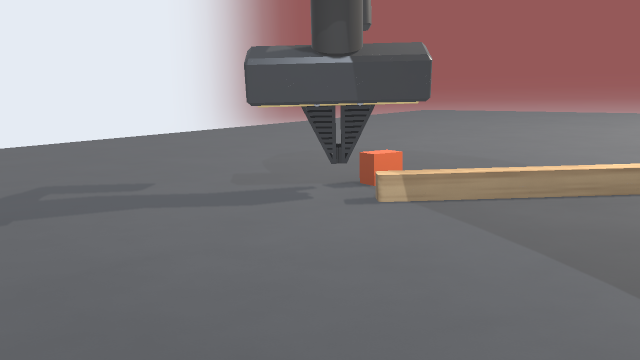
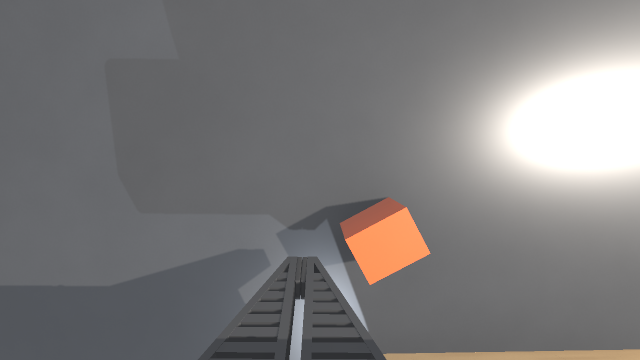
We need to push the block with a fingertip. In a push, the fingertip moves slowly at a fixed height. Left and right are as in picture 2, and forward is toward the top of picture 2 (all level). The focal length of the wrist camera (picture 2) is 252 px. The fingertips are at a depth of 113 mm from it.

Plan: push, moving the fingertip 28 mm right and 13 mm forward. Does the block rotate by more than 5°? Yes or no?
Yes

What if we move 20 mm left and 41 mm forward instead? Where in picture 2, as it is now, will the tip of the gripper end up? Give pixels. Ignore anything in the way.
[255, 173]

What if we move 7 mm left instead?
[287, 265]

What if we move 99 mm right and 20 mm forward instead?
[525, 220]
